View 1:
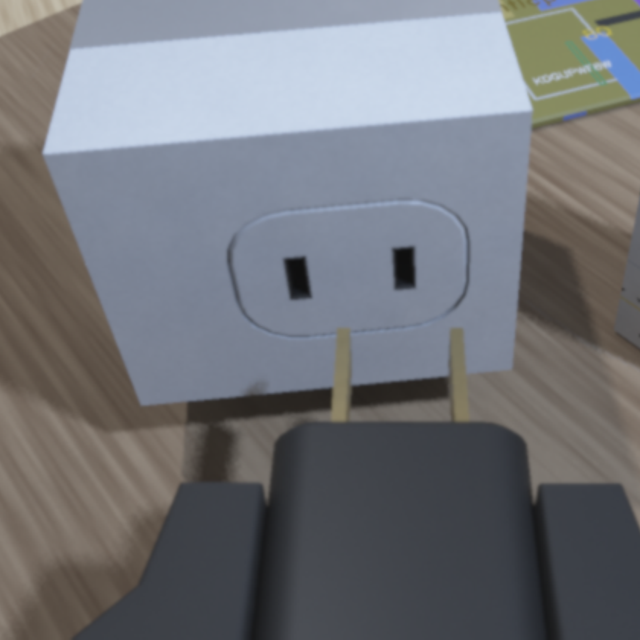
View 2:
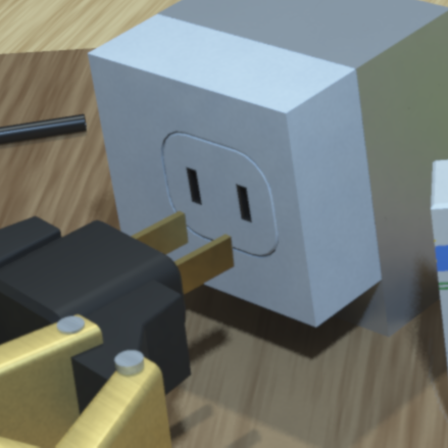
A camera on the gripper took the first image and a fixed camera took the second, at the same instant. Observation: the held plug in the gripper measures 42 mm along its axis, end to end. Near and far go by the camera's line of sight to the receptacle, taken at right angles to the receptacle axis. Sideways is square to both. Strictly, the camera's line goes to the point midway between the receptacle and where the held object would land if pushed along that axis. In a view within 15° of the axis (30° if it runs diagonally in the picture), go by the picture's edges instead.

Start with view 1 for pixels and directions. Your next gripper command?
Tilt the held plug's tail end 5° right, pivoting on its tip. Twist it 2° counterclockwise, as seen from its tail end. Move the held plug 4.9 mm left and 3.2 mm to the near side. Then push it straight in.

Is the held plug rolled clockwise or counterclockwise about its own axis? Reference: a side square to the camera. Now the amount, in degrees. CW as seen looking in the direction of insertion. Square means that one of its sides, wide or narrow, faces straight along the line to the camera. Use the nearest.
0°

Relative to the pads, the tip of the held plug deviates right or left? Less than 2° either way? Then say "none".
none
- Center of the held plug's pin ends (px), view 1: [400, 343]
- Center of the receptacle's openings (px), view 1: [351, 273]
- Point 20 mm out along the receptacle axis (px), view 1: [362, 415]
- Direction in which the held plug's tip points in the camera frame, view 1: [0.01, -0.68, 0.73]
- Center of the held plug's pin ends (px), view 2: [208, 237]
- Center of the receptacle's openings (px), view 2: [218, 194]
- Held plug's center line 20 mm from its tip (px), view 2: [122, 283]
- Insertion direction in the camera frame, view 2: [0.68, -0.43, 0.59]
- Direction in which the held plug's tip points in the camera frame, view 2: [0.75, -0.39, 0.54]
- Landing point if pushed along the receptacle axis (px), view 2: [240, 216]
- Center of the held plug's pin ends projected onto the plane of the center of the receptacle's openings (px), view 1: [393, 287]

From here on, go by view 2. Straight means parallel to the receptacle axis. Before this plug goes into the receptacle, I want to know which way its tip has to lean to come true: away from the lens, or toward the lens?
Away from the lens
